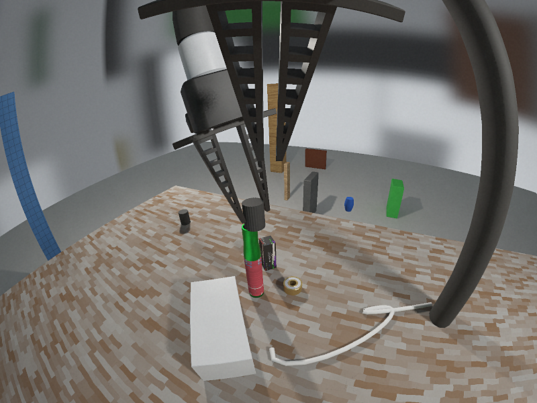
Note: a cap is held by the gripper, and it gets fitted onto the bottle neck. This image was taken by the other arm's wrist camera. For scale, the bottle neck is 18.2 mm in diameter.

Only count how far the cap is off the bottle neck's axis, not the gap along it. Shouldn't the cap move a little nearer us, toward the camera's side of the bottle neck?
No
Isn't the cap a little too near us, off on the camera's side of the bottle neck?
Yes
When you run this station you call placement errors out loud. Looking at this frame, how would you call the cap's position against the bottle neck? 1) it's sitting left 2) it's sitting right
2
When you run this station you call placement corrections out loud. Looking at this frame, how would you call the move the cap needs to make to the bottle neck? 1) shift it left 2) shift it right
1
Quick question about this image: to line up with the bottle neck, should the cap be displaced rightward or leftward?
It should be displaced leftward.
